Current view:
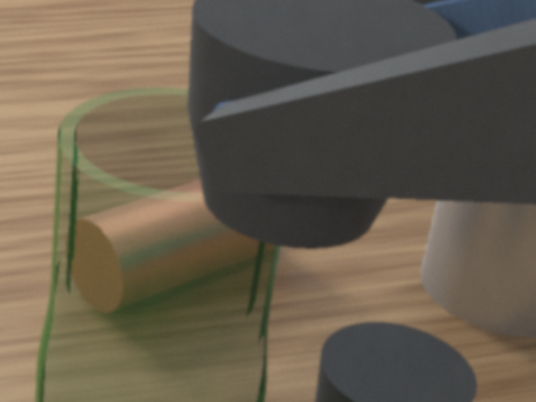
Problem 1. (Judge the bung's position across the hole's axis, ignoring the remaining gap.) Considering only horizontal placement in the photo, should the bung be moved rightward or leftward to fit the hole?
It should be moved leftward.
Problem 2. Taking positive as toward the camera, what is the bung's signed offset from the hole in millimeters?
+13.9 mm
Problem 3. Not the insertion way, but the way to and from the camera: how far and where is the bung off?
13.9 mm too close to the camera
